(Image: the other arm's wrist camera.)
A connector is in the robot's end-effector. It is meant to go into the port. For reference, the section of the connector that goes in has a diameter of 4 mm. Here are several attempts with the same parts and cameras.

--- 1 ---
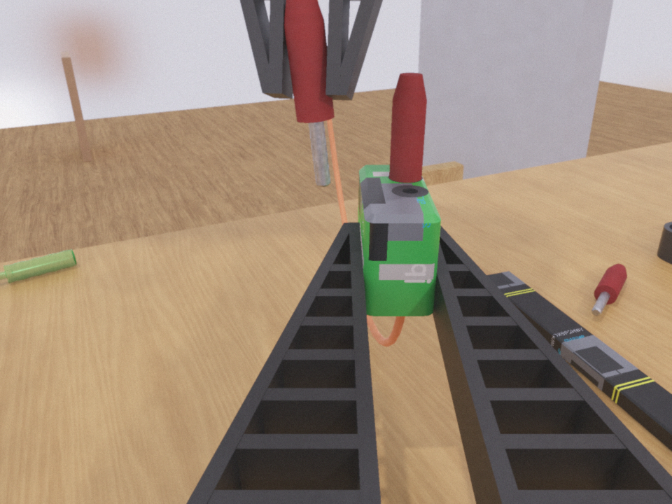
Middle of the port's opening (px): [410, 191]

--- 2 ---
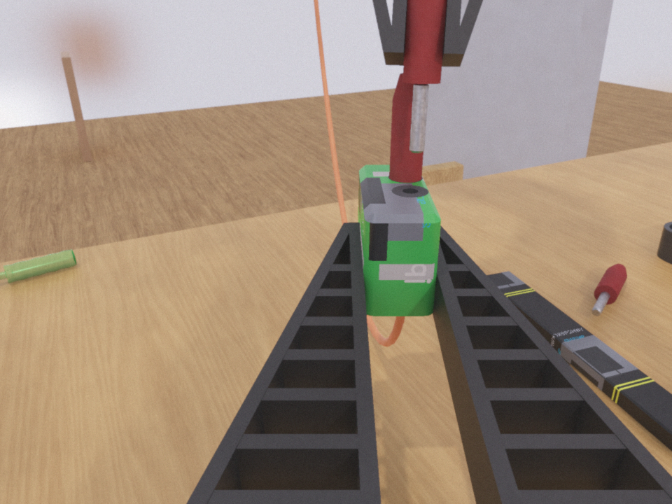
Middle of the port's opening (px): [410, 191]

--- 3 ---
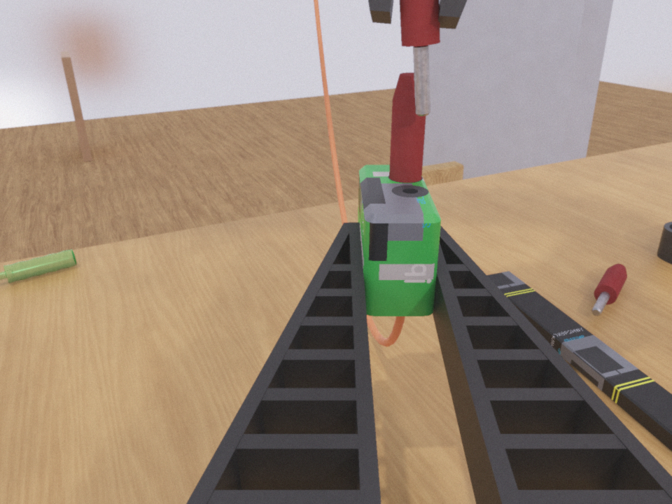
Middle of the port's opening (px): [410, 191]

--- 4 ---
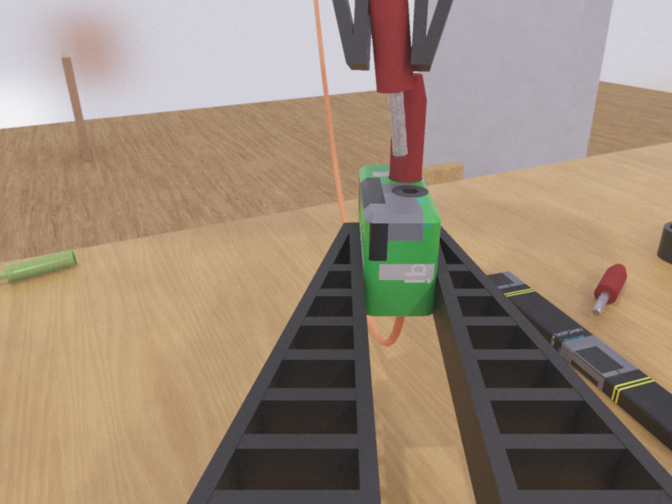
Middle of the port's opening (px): [410, 191]

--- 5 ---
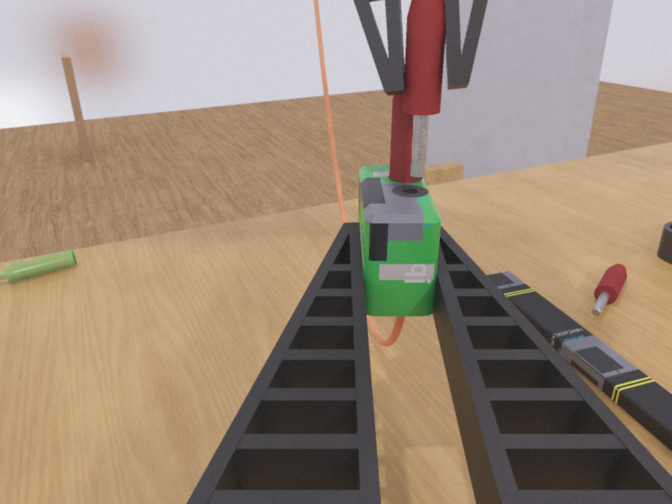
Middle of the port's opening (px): [410, 191]

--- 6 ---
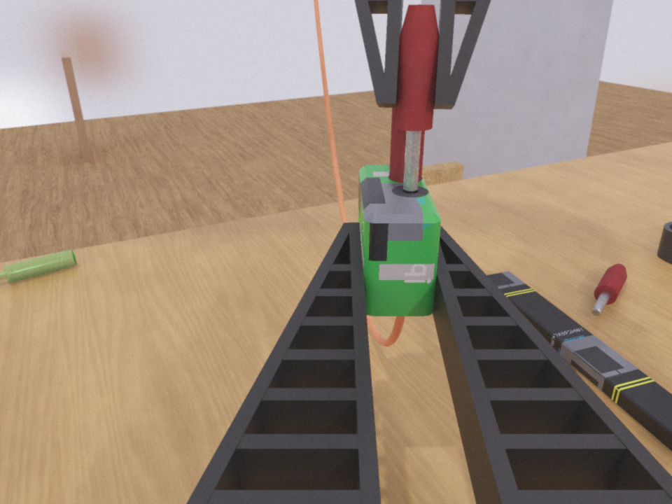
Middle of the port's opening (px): [410, 191]

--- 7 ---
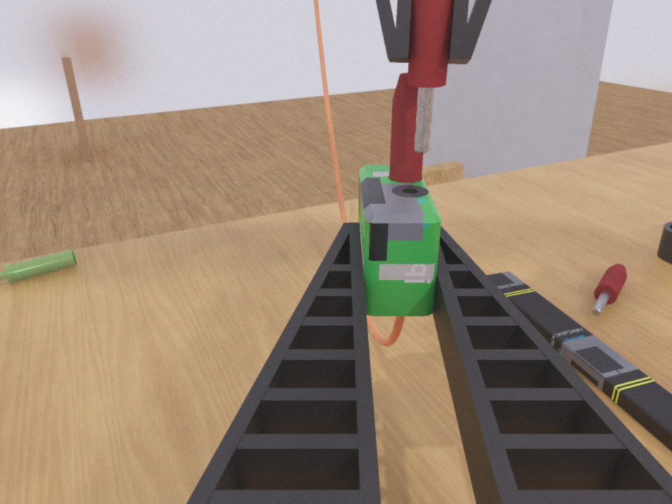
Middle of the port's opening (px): [410, 191]

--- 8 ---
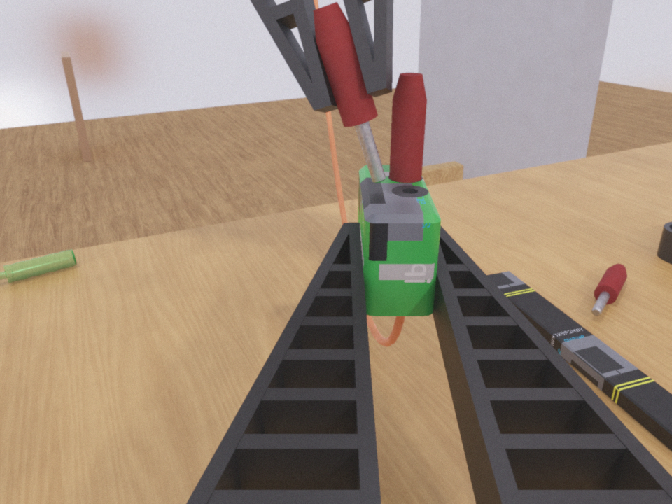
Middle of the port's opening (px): [410, 191]
